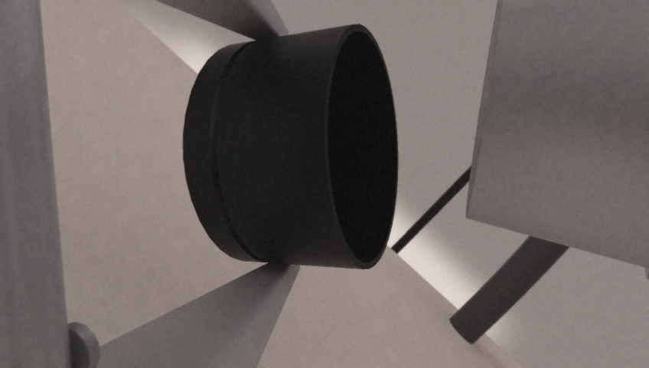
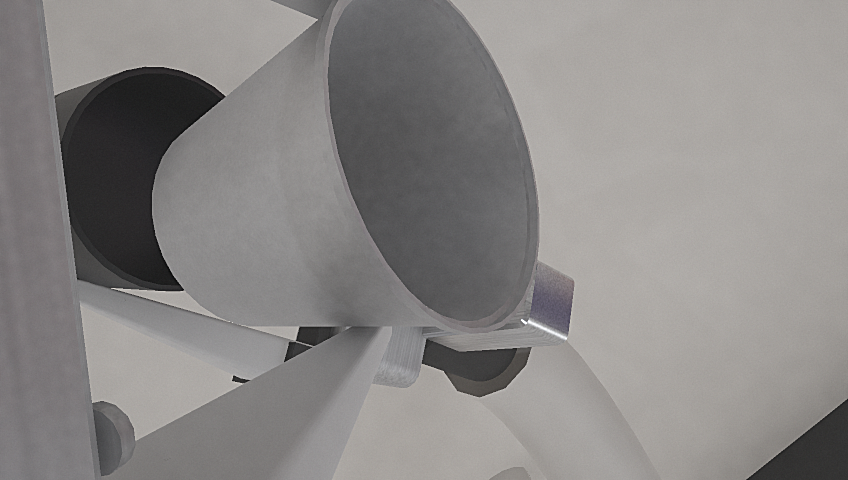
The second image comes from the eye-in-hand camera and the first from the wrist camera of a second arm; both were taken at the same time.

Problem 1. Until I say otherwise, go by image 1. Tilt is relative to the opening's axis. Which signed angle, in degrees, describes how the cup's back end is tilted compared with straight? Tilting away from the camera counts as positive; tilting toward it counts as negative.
+5°
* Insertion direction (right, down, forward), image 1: [-0.92, 0.02, 0.39]
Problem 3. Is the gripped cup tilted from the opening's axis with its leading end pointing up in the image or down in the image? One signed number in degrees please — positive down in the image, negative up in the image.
-10
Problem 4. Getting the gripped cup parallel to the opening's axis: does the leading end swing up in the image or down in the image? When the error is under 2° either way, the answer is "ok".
Down
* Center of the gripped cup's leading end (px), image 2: [254, 220]
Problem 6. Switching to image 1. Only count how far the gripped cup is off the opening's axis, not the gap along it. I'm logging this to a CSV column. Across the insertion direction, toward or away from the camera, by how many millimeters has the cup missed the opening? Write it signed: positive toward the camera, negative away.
6.6
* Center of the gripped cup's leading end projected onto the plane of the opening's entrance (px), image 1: [360, 106]
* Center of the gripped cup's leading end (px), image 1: [484, 96]
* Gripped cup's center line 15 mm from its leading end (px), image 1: [558, 102]
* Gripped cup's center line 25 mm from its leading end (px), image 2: [322, 196]
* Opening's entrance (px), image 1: [370, 148]
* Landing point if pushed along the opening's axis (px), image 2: [188, 223]
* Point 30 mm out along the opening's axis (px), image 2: [248, 171]
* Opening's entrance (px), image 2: [179, 180]
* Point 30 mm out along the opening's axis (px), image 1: [491, 142]
